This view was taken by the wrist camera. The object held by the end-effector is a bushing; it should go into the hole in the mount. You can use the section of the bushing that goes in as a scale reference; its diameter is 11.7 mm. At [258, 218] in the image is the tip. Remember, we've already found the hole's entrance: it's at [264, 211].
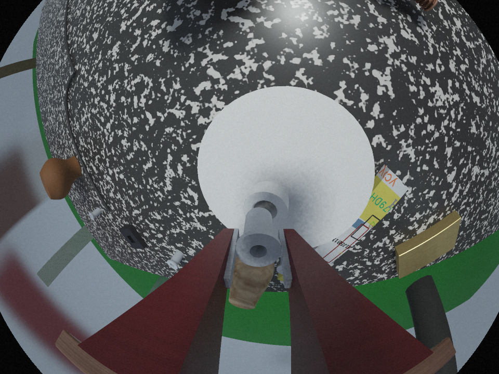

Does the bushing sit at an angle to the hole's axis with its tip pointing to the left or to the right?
left
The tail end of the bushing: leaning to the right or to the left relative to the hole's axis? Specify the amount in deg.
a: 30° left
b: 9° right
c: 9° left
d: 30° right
b
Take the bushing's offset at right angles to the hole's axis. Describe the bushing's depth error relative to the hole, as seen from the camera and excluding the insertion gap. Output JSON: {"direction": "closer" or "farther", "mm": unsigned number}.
{"direction": "closer", "mm": 6.5}
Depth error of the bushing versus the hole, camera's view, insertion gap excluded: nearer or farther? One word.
nearer
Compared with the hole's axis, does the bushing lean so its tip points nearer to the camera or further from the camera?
further
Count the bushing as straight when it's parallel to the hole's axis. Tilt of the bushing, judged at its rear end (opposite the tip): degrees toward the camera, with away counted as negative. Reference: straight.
9°
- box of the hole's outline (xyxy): [253, 201, 277, 221]
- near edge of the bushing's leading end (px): [261, 207]
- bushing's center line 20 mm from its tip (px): [258, 249]
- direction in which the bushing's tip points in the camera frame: [0.05, -0.37, 0.93]
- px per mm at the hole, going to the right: 1.9
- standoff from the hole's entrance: 14.7 mm
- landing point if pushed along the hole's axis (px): [264, 201]
